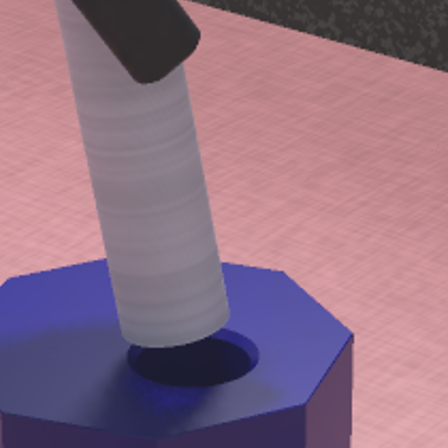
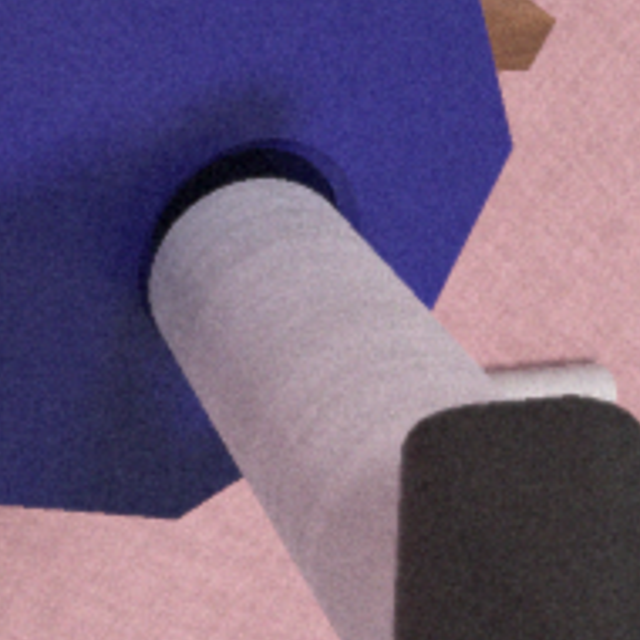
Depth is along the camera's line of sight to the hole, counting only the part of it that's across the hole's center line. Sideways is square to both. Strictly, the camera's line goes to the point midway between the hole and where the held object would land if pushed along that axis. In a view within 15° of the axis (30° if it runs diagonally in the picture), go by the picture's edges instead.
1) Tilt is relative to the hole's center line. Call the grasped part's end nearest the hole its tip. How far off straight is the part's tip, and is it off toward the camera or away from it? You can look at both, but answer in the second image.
8°, away from the camera
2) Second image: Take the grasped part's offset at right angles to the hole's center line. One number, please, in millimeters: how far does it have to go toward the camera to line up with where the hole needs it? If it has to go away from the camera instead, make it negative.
-4 mm
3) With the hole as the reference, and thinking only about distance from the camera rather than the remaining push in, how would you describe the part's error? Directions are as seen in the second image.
Closer to the camera than the target
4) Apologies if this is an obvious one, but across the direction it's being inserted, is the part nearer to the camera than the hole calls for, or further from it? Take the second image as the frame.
nearer
